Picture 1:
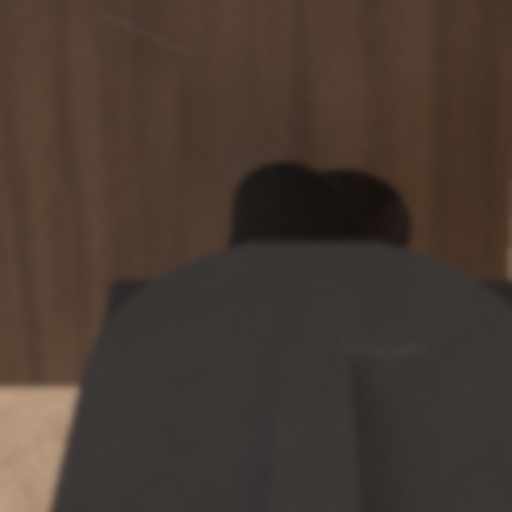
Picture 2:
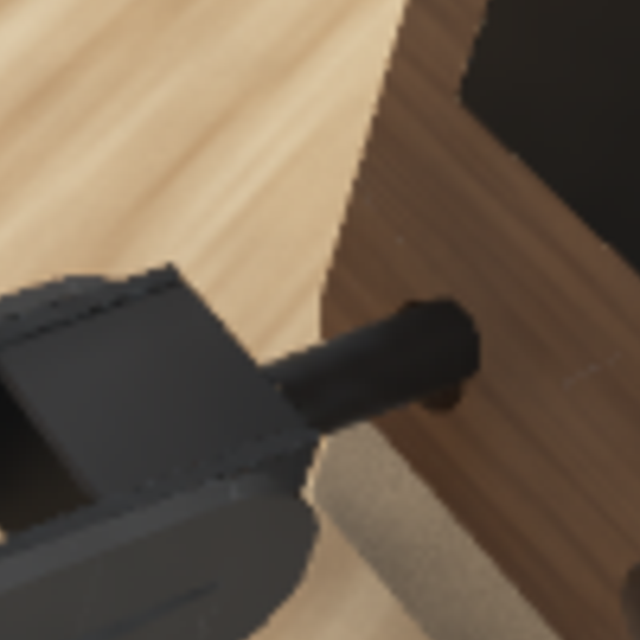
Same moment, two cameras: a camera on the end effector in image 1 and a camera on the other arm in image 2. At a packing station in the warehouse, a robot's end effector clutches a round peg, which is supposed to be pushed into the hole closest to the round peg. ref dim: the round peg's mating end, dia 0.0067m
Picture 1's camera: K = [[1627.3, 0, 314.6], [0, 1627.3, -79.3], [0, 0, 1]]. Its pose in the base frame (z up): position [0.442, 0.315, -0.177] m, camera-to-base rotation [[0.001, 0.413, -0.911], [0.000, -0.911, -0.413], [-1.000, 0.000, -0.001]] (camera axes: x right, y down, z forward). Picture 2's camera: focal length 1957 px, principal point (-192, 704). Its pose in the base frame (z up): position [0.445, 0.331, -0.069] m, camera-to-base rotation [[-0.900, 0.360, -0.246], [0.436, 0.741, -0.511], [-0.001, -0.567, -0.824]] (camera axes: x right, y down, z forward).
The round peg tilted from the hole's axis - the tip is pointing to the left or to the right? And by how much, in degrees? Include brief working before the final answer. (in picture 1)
Tip at (284, 206)
10 mm back along its center line: (282, 305)
If it were straight, that would be at (281, 305)
The difference has a component of 0.6 px to the right
At about 17.25 px/mm, that's 0.6 / 17.25 = 0.0 mm
Its back end leans asin(0.0 / 10) = 0° that way
Final answer: 0°

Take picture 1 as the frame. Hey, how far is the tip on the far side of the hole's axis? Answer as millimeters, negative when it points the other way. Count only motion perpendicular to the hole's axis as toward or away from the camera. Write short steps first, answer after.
Picture 1: tip at (284, 206), hole at (341, 228)
Picture 2: tip at (451, 339), hole at (426, 357)
Let g be the gap along the axis, d the offset away from picture 1's camera, and s the offset to the right in picture 1
s ≈ -3.6 mm
In picture 1 it looks -1.5 mm out along the axis: 0.57 g + 0.82 d + 0.02 s = -1.5
In picture 2 it looks -2.1 mm out along the axis: 0.83 g + 0.32 d + 0.46 s = -2.1
Solving: g = 0.2 mm, d = -1.9 mm
Final answer: -1.9

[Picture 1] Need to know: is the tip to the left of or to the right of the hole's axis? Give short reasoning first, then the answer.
Tip at (284, 206), hole at (341, 228)
Gap along the axis ≈ 0.2 mm
Pushed straight in, it lands at (284, 205)
Its miss has a component of 56.8 px to the left
Scale that way ≈ 15.65 px/mm
Offset = 56.8 / 15.65 = 3.6 mm
Final answer: Left
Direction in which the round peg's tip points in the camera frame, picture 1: [0.00, -0.41, 0.91]
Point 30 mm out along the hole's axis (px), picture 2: (92, 486)
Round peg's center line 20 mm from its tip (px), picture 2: (227, 426)
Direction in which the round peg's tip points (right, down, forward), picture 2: [0.90, -0.36, 0.24]
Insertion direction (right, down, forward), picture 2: [0.90, -0.36, 0.25]
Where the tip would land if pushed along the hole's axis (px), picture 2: (453, 339)

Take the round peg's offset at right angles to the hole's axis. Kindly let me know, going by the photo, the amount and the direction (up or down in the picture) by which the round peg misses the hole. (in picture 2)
Up, 0.6 mm

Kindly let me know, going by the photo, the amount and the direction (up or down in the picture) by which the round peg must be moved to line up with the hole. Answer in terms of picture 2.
Down, 0.6 mm
